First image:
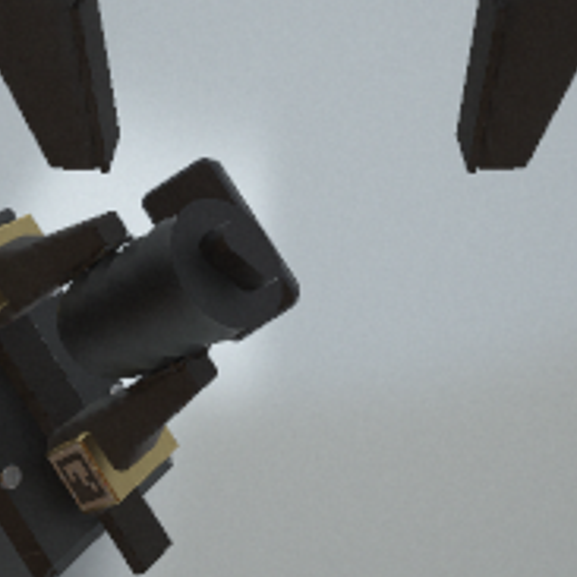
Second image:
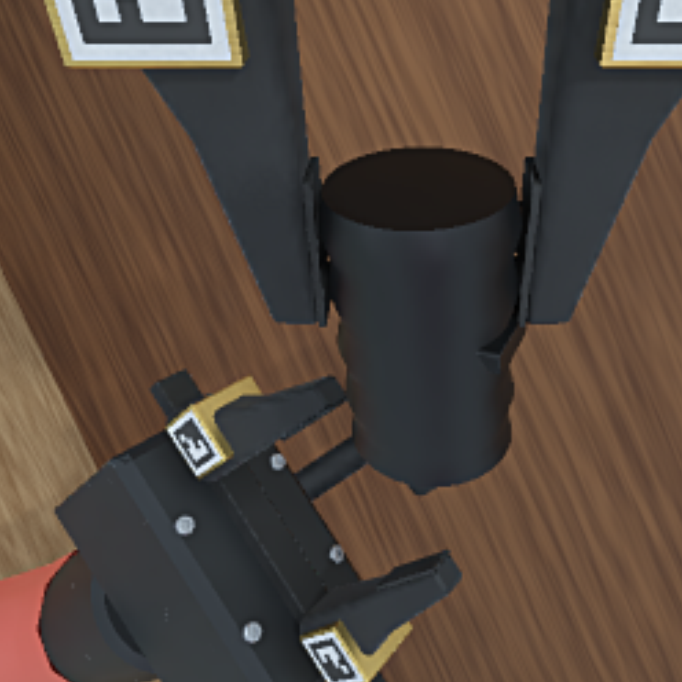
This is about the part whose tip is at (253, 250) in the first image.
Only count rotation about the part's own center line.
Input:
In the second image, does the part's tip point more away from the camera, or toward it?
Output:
away
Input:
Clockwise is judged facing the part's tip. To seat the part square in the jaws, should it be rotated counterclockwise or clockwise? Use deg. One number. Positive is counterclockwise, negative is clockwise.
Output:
-25.7
